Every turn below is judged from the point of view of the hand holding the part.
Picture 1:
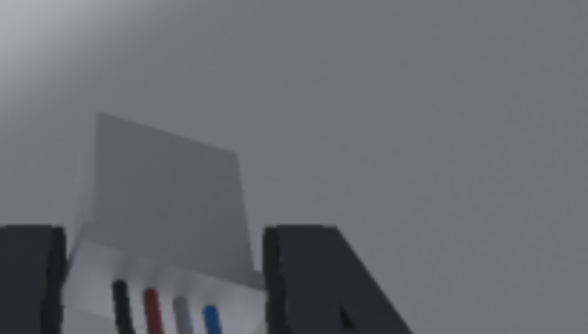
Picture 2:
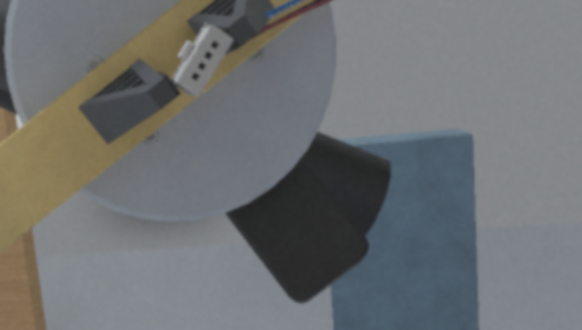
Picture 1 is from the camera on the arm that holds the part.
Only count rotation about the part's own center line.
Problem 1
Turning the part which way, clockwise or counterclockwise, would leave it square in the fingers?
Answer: counterclockwise

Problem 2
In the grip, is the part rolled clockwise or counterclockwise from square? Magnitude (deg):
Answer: 20 degrees clockwise
